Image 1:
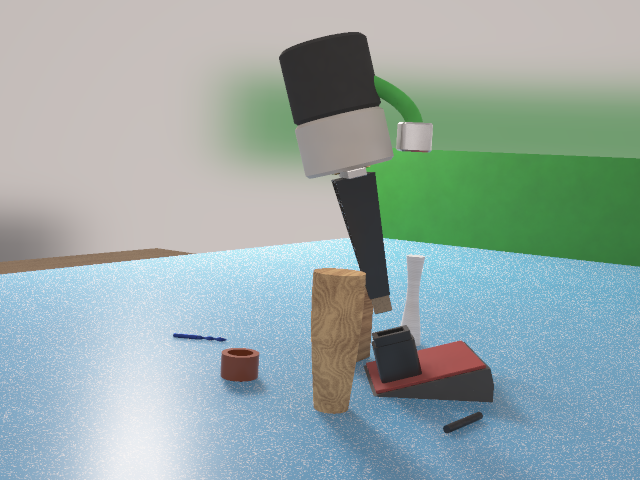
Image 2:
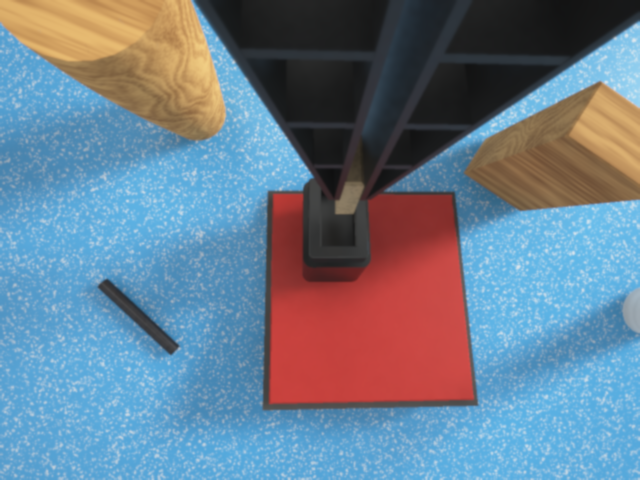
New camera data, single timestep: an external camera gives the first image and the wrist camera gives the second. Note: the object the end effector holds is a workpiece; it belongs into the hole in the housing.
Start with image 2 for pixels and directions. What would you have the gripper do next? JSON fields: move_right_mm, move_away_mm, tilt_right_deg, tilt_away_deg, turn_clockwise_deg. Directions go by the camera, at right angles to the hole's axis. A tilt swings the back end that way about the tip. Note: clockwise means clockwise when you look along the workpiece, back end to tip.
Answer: {"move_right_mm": 0.4, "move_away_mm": -2.1, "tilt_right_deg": 0, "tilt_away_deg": 0, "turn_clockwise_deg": 0}
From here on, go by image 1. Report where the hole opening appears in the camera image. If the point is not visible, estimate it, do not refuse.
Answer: (390, 331)
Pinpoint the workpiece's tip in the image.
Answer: (383, 312)
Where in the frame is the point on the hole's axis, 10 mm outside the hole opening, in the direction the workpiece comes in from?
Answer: (387, 320)
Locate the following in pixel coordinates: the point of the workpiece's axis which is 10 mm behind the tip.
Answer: (380, 300)
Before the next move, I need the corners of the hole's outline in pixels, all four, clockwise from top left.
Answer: (377, 332), (401, 327), (404, 330), (378, 336)
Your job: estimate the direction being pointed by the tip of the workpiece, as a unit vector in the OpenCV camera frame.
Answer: [0.23, 0.97, 0.10]
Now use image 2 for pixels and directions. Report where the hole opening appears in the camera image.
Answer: (338, 216)
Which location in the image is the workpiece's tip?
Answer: (343, 192)
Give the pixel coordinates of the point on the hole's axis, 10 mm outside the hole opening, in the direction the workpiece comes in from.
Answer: (340, 207)
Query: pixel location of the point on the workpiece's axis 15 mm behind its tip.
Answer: (349, 172)
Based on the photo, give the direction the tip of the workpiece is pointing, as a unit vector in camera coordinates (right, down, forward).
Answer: [-0.05, 0.27, 0.96]
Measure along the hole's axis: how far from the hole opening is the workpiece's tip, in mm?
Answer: 17.9 mm
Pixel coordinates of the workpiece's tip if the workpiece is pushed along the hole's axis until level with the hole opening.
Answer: (338, 211)
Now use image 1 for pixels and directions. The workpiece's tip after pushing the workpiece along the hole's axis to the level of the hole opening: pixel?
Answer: (388, 332)
